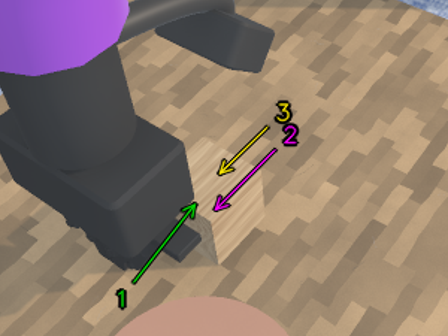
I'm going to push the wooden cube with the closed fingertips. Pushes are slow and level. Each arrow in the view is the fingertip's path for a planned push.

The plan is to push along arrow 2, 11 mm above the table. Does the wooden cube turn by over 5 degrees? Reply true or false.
false
